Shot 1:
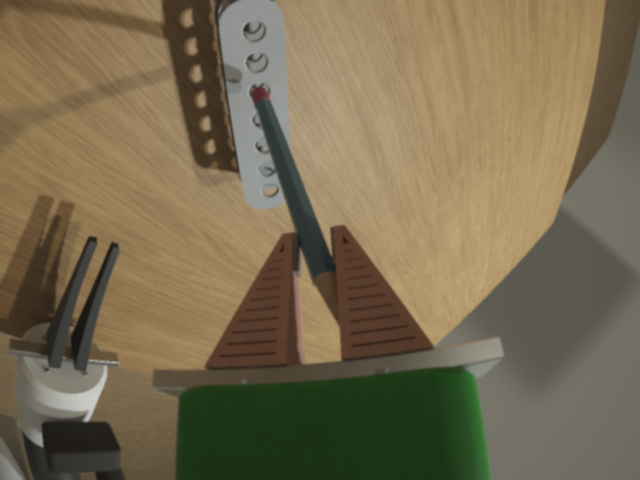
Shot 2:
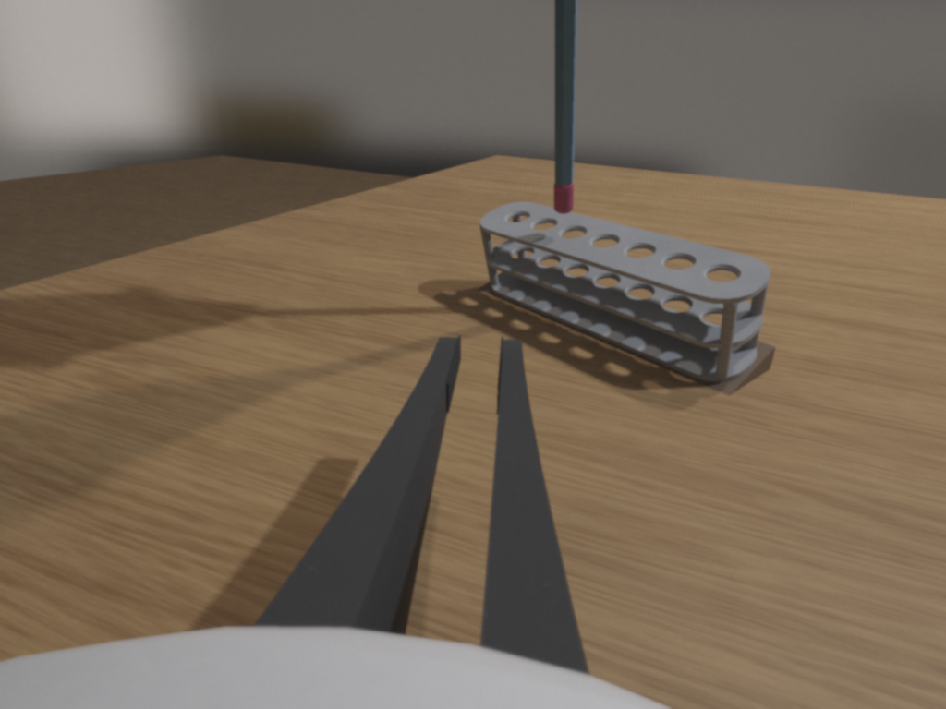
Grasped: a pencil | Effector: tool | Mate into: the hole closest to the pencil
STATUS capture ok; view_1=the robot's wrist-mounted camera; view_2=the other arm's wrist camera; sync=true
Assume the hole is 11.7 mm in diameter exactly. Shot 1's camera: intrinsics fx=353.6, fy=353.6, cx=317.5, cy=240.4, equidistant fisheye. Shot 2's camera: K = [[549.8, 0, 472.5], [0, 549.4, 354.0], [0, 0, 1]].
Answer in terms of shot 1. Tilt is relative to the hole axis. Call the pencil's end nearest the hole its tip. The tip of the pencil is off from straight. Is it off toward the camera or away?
toward
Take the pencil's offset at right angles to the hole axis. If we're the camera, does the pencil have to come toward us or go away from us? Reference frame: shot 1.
away from us
